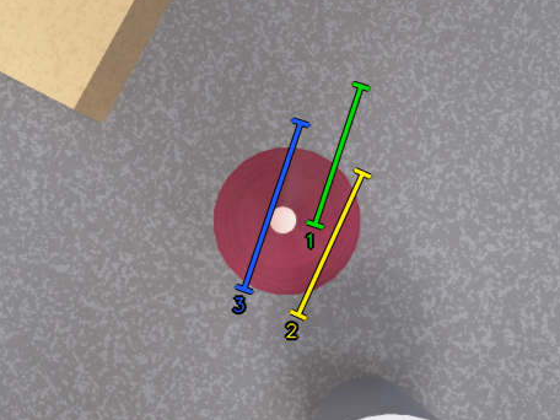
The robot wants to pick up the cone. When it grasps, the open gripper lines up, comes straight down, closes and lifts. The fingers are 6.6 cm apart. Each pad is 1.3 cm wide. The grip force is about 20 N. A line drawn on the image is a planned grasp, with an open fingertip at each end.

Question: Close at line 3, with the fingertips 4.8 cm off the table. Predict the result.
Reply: The fingers miss it, and close on air.
